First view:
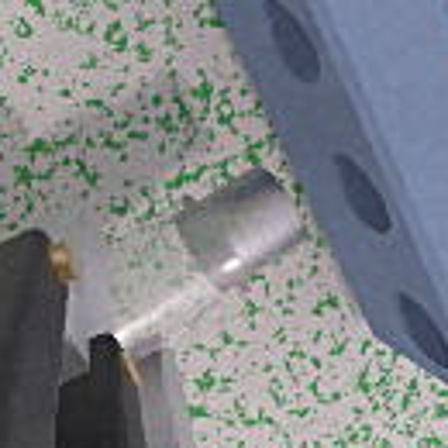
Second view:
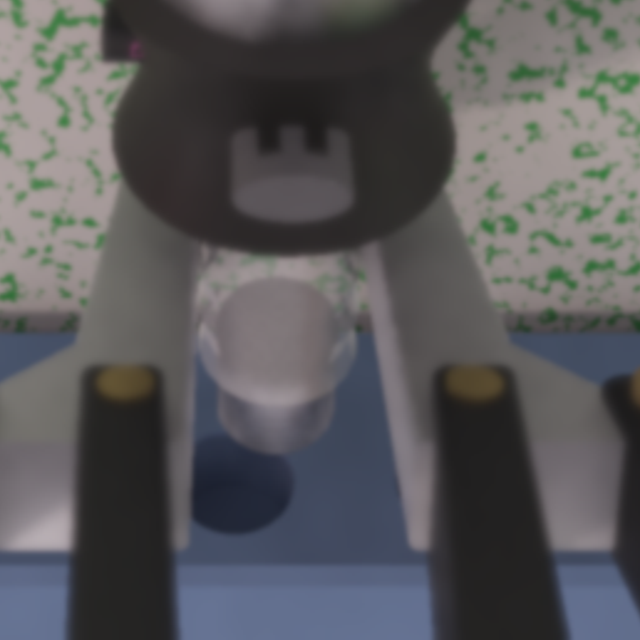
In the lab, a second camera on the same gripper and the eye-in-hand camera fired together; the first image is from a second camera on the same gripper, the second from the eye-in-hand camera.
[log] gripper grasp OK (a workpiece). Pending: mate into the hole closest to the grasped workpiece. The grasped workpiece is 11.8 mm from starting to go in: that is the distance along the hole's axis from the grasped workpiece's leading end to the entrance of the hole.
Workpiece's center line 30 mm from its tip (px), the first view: (121, 303)
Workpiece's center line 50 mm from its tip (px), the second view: (284, 101)
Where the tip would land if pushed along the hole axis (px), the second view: (273, 464)
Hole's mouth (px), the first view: (358, 193)
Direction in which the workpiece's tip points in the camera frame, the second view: [0.00, 0.80, 0.60]
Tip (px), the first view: (279, 202)
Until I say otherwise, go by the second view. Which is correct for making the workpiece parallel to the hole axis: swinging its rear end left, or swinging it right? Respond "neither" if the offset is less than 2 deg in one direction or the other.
neither
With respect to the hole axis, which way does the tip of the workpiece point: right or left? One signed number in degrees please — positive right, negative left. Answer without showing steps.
0
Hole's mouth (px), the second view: (234, 480)
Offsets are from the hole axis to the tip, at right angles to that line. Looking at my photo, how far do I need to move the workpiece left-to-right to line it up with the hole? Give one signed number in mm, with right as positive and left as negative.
-4.9 mm
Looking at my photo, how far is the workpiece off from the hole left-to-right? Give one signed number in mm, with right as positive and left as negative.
+4.9 mm
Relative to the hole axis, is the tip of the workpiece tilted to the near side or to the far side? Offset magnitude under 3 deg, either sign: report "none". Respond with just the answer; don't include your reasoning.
none
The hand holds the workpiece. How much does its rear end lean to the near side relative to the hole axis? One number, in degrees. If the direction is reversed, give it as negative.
0
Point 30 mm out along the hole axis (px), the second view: (234, 323)
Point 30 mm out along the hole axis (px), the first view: (203, 292)
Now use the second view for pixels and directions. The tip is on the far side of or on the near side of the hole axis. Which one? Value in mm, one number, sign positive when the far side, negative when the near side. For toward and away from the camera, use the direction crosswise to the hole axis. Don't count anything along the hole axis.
2.4
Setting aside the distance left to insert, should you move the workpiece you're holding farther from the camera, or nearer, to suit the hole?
Nearer
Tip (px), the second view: (274, 406)
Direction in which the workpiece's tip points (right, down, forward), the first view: [0.85, -0.51, 0.14]
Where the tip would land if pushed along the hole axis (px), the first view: (339, 164)
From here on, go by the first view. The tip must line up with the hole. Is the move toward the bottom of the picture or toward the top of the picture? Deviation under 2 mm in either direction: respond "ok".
Down
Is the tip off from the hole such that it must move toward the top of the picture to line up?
No
